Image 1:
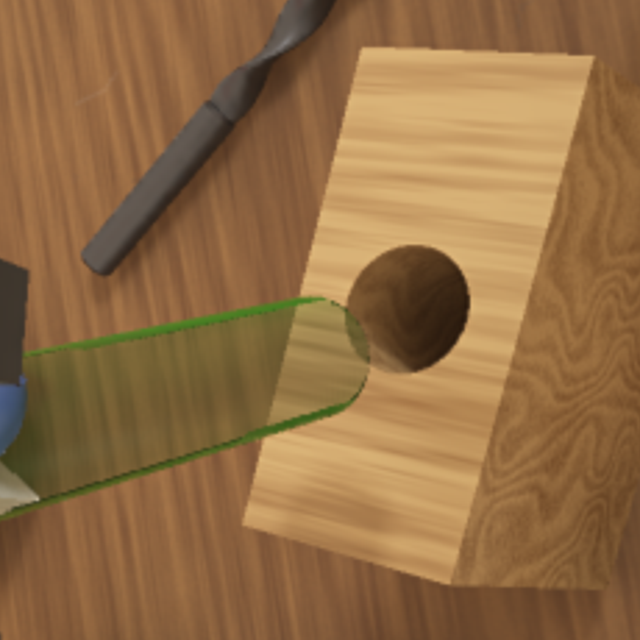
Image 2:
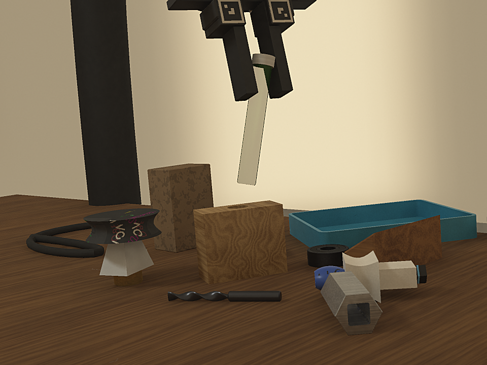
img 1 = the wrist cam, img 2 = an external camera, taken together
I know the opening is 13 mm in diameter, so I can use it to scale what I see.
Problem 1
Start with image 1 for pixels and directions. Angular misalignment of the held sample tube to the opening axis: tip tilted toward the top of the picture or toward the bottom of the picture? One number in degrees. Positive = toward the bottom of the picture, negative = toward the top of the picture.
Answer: -13.5
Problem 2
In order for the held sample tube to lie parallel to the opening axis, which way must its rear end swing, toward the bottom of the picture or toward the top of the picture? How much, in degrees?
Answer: up, 13.5 deg
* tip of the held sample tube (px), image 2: [246, 184]
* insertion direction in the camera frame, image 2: [0.08, 0.99, 0.11]
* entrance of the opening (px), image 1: [405, 309]
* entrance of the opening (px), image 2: [237, 206]
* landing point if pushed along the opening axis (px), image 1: [381, 372]
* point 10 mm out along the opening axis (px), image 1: [358, 295]
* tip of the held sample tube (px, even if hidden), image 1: [316, 356]
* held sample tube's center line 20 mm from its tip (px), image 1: [200, 386]
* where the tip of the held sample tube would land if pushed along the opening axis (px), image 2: [247, 205]
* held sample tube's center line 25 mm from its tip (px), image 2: [251, 144]
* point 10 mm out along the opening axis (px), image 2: [236, 190]
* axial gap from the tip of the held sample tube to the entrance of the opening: 13.4 mm
